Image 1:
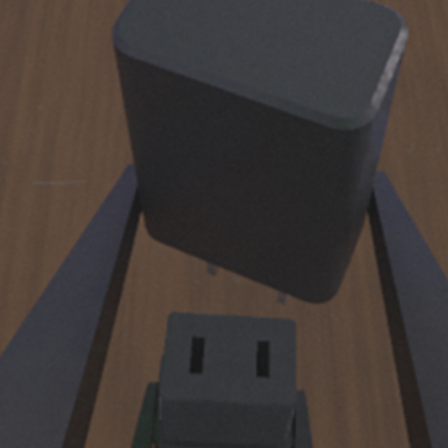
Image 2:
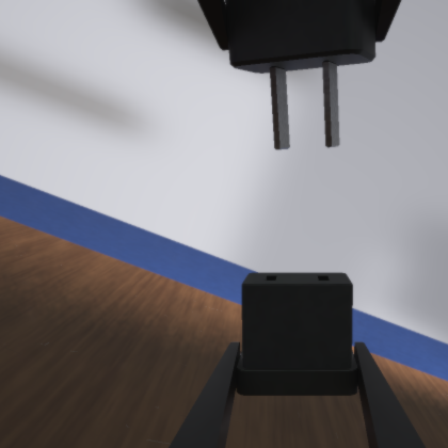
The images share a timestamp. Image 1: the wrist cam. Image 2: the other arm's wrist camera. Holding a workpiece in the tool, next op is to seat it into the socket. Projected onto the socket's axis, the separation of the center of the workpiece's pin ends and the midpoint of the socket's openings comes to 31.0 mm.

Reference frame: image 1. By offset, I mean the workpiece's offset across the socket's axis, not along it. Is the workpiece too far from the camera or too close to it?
Too far from the camera, by 1 mm.
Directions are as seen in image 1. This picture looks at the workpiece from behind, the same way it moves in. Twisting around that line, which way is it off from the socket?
Clockwise.
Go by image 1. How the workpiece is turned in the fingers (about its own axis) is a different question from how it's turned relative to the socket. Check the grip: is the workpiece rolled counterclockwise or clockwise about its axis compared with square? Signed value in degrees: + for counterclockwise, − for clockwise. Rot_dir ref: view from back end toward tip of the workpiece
-21
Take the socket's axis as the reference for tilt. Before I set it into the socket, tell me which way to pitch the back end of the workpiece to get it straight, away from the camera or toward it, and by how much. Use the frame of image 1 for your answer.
Away from the camera by 6°
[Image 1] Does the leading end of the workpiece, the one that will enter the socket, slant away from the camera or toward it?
away
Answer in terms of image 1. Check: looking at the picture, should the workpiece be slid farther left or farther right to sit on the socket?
Farther left
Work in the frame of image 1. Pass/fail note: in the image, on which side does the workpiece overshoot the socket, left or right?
Right
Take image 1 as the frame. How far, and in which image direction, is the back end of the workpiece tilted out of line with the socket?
3° to the left
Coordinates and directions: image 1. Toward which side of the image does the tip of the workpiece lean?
Right
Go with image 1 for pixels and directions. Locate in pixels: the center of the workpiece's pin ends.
(253, 273)
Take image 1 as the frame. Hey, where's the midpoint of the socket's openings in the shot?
(230, 357)
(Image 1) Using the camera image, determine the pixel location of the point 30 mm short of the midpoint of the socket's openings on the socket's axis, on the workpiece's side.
(238, 279)
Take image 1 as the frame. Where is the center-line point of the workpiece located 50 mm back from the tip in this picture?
(258, 106)
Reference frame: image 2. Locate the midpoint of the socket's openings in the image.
(297, 277)
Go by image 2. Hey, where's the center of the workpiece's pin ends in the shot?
(307, 148)
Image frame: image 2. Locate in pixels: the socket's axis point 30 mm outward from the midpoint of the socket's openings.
(297, 152)
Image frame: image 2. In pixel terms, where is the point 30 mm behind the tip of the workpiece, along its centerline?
(300, 11)
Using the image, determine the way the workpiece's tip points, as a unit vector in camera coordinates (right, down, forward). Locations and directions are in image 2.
[0.05, 0.97, 0.22]
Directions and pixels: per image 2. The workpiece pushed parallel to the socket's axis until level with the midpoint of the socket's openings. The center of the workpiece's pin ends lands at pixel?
(306, 277)
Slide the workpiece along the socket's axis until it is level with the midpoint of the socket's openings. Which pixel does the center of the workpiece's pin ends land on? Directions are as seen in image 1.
(242, 354)
